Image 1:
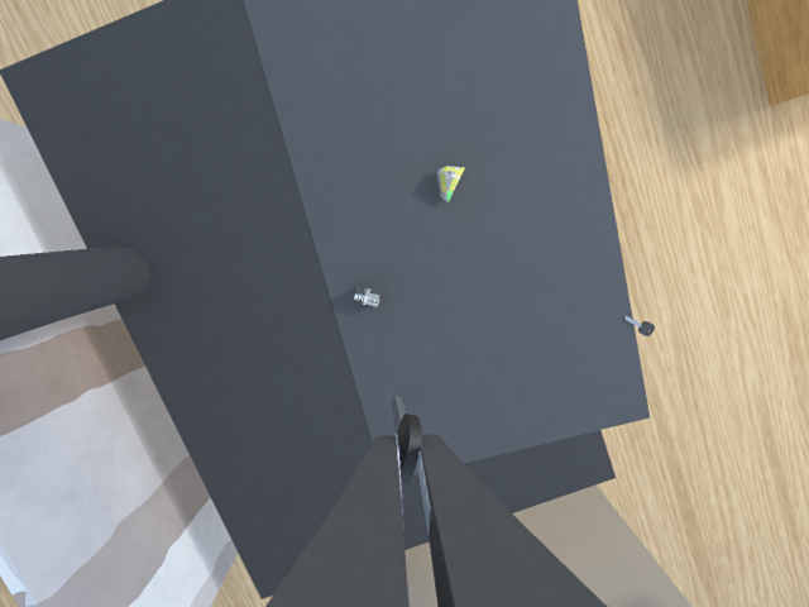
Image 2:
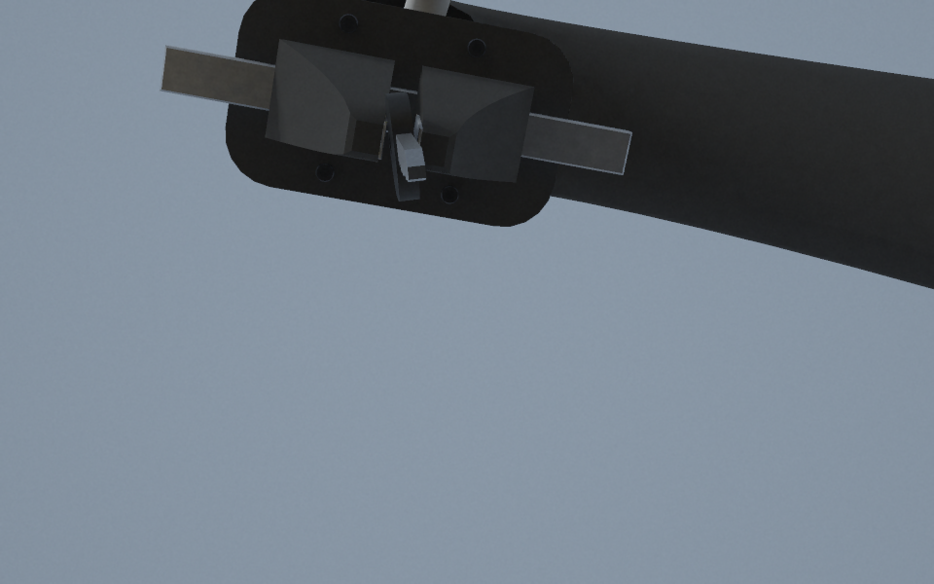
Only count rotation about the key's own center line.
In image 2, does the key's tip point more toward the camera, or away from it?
Toward
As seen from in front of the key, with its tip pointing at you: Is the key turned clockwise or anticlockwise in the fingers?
Anticlockwise
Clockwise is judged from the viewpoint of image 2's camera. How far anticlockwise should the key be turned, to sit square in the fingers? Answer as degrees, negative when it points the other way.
-16
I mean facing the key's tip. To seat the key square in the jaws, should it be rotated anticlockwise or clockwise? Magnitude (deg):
16° clockwise
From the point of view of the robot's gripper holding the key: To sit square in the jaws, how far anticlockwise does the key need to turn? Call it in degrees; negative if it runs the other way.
16
